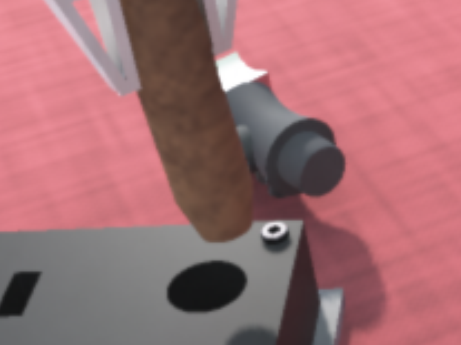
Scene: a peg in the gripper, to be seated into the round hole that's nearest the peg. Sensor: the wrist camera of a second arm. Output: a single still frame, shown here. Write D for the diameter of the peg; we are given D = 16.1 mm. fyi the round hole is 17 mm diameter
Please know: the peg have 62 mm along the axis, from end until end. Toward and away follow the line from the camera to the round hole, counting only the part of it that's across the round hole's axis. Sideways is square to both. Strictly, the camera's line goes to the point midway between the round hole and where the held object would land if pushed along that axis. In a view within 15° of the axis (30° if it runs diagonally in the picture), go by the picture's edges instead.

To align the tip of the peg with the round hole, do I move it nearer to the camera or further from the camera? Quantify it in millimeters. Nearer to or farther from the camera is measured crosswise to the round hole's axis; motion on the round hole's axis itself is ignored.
1.7 mm nearer
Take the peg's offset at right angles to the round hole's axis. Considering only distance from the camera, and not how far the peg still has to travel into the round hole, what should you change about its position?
Move it closer to the camera
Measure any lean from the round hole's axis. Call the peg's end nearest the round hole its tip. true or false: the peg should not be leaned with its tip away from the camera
false
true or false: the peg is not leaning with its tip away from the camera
true
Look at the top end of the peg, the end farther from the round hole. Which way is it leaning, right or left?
Left
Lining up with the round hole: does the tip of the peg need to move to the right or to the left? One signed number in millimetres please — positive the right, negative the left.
-7.0
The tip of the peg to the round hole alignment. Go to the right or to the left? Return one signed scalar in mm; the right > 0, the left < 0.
-7.0
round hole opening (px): (206, 286)
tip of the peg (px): (226, 228)
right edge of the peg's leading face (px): (252, 220)
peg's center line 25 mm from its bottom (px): (192, 125)
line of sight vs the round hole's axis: 50.7 deg
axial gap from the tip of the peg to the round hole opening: 12.7 mm
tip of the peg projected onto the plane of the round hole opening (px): (238, 272)
